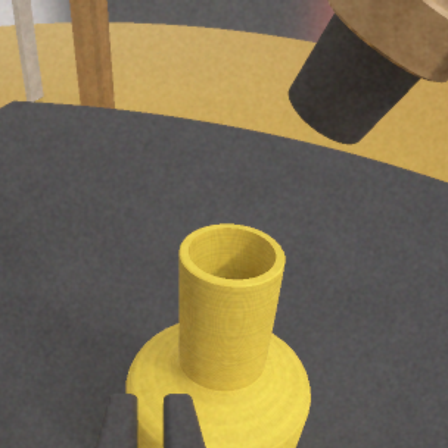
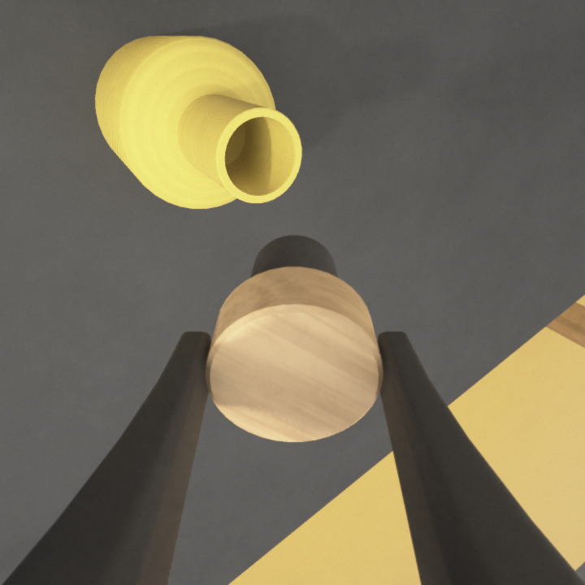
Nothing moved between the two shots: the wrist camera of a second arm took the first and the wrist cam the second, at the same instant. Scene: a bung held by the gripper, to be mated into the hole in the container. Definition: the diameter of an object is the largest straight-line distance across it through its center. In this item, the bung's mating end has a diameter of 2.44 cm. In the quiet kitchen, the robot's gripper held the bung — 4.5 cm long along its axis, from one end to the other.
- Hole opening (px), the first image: x=232, y=251
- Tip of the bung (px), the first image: x=326, y=111
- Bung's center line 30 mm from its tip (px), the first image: x=391, y=27
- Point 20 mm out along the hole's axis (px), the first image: x=237, y=191
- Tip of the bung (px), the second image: x=294, y=273
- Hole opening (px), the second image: x=261, y=157
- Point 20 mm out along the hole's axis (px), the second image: x=289, y=171
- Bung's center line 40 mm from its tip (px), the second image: x=294, y=366
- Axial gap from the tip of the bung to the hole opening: 41.6 mm
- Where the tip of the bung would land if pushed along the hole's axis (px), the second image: x=237, y=225
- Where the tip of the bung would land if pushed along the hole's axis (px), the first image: x=305, y=240
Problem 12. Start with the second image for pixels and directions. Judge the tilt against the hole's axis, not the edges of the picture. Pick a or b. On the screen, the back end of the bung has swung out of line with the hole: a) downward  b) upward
a
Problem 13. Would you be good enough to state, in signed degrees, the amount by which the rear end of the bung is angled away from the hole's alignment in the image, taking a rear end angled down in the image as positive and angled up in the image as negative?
+2°
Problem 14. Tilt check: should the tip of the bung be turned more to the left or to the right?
left
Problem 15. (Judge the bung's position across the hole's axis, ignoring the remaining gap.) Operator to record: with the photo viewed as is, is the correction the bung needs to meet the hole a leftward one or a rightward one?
Rightward
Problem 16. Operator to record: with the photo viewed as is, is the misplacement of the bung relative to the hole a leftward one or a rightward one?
Leftward
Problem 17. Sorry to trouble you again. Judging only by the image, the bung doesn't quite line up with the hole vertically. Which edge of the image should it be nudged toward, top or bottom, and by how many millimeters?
Top, 21.8 mm
